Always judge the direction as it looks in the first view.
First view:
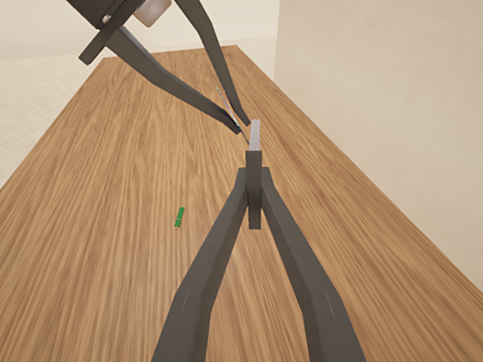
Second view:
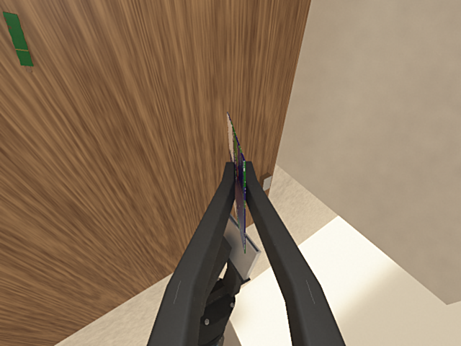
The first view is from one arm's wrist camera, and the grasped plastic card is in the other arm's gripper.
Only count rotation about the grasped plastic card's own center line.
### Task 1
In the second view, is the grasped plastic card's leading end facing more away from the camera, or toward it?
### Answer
away

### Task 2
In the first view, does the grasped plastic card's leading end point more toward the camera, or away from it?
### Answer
toward

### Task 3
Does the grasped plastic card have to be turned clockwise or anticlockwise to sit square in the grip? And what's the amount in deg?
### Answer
10° anticlockwise
